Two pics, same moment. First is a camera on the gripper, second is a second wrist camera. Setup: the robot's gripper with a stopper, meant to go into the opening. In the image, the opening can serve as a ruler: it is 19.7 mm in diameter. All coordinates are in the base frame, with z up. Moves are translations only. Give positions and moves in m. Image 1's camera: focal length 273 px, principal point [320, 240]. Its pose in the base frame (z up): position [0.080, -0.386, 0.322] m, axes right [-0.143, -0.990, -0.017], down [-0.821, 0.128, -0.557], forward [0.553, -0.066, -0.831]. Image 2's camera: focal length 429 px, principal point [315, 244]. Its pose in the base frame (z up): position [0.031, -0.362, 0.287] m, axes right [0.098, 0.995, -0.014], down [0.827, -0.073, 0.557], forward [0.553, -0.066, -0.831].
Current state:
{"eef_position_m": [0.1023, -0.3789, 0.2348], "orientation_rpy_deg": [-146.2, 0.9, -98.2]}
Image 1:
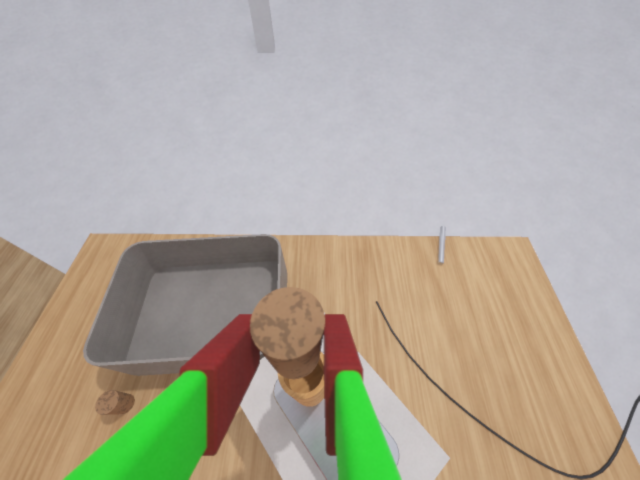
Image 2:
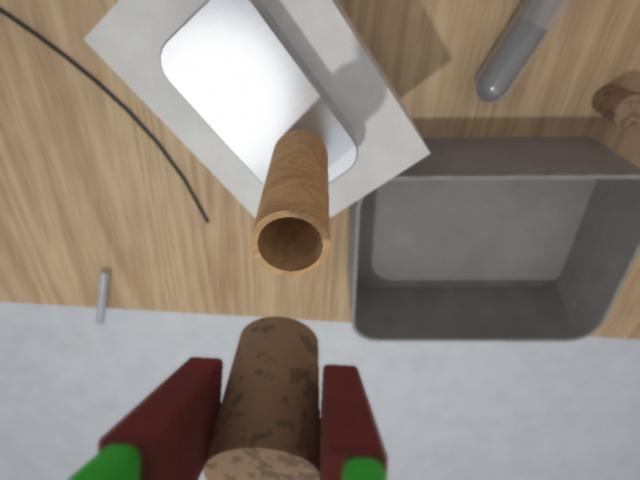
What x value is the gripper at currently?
0.1023

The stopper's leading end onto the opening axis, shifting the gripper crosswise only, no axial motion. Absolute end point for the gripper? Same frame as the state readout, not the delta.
[0.1023, -0.3789, 0.2348]
